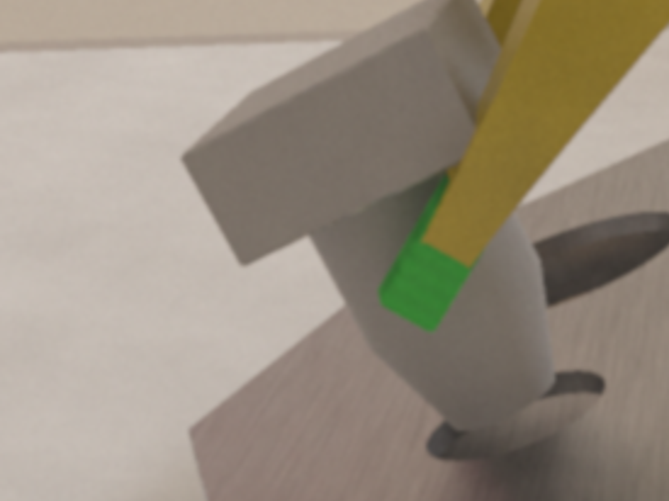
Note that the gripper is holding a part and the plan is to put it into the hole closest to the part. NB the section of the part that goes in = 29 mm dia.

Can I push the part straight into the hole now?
No. Swing the part's back end 5.7 degrees right, pivoting on its leading end. Move the part 0.8 mm right and 0.6 mm to the near side. Then slide it straight in.
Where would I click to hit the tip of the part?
(503, 400)
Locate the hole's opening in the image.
(514, 414)
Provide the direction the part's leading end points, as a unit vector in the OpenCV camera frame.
[0.48, 0.83, 0.29]
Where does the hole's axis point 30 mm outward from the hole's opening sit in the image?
(445, 239)
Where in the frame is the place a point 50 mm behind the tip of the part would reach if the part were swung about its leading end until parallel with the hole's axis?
(384, 99)
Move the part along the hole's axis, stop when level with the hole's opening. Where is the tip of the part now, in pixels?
(509, 415)
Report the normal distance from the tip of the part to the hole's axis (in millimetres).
1.0 mm
